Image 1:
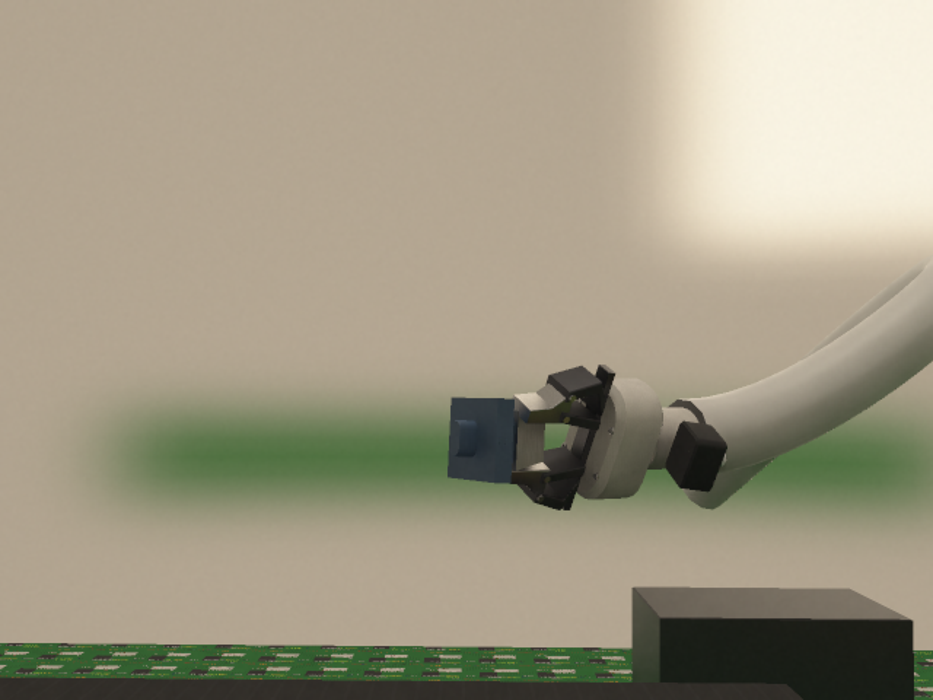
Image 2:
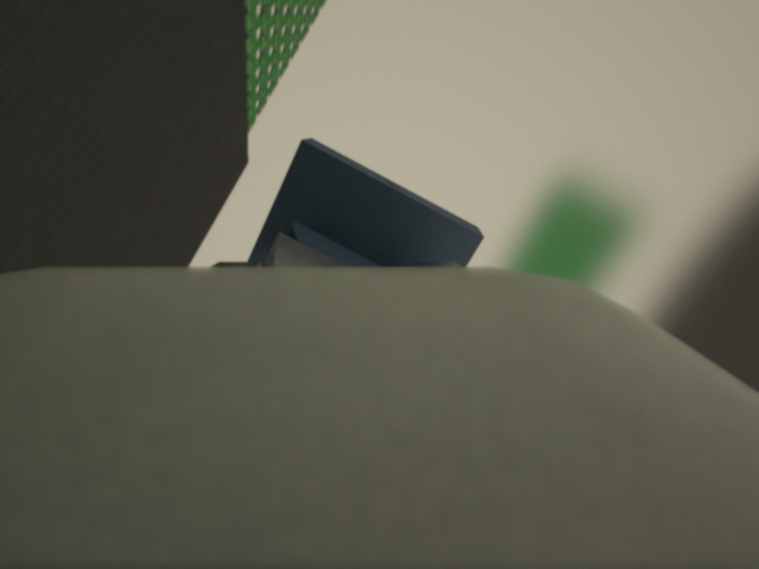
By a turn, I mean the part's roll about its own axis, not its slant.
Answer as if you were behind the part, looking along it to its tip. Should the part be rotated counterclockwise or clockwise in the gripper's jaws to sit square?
Counterclockwise
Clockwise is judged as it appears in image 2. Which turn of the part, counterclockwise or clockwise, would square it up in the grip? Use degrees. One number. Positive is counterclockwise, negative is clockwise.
27
